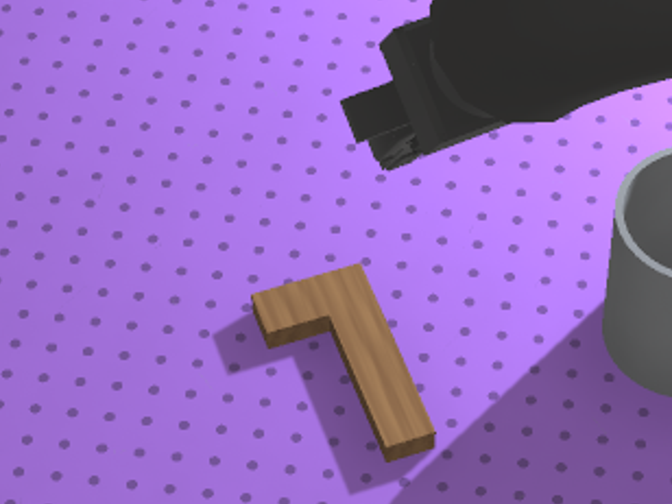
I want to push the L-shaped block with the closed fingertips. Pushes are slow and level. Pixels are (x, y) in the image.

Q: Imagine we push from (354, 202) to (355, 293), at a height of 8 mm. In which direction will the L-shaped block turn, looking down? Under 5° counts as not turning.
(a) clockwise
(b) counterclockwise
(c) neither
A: c
